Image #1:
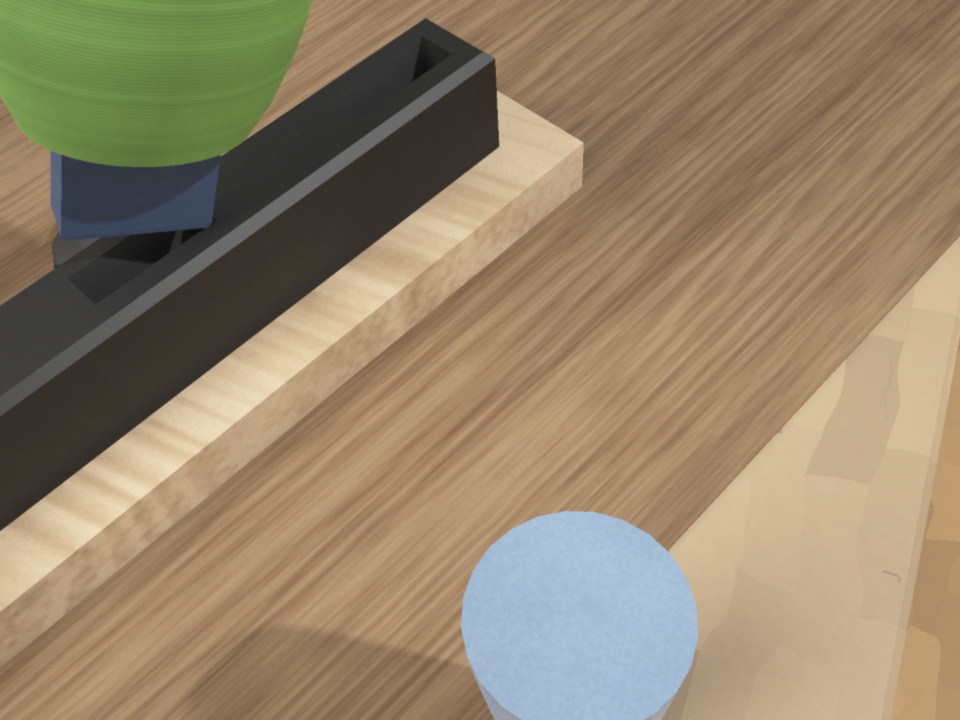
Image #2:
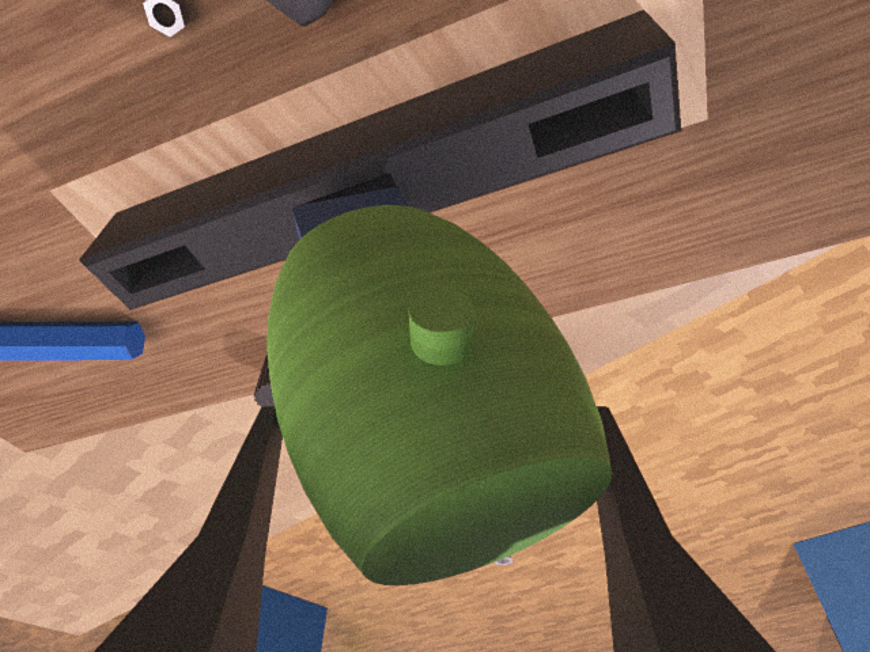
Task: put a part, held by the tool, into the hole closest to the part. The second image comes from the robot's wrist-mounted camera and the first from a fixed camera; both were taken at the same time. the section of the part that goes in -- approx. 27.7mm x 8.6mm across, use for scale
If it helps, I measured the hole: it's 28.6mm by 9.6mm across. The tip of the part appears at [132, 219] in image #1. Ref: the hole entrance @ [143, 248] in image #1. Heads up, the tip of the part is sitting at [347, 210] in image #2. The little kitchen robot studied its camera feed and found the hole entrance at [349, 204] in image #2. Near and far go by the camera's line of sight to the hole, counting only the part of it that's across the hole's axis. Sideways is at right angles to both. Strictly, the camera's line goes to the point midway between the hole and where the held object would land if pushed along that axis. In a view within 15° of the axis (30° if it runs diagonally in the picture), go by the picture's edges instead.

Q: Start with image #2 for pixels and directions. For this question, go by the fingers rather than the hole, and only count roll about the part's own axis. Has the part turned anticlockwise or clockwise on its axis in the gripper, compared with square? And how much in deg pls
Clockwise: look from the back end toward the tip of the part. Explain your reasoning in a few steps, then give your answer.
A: Across its tip, its midline runs from [297, 220] to [394, 200]
Square in the fingers, that would run from [297, 219] to [394, 201]
So it's rolled about 1° anticlockwise
Final answer: Anticlockwise, 1°
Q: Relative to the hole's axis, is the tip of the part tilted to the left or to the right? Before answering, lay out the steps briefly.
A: Tip at [347, 210]
50 mm back along its center line: [405, 334]
If it were straight, that would be at [315, 347]
The difference has a component of 84.0 px to the right
At about 5.04 px/mm, that's 84.0 / 5.04 = 16.7 mm
Its back end leans asin(16.7 / 50) = 20° that way, so its tip points to the left
Final answer: Left
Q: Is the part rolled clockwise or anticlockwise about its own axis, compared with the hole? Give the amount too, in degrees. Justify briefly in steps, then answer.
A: Across its tip, its midline runs from [297, 220] to [394, 200]
Matched to the hole, that would run from [303, 234] to [390, 186]
So it's rolled about 20° clockwise
Final answer: Clockwise, 20°
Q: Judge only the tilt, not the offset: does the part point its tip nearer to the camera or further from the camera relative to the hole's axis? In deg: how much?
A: Further, 7°
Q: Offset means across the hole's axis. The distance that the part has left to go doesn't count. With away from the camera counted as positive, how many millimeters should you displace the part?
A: 2.0 mm
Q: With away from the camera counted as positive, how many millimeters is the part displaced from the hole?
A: -2.0 mm
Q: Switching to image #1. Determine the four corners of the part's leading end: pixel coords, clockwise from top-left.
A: [54, 211], [194, 200], [207, 227], [64, 240]
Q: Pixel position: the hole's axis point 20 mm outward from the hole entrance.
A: [109, 173]
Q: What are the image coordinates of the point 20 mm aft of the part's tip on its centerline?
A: [138, 132]
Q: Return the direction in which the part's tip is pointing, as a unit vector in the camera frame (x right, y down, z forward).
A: [-0.27, 0.68, 0.68]
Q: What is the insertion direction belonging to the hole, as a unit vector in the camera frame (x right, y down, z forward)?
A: [0.05, 0.58, 0.81]
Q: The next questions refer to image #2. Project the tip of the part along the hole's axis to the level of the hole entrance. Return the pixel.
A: [349, 198]
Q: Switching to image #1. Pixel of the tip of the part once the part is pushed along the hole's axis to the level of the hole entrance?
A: [142, 241]
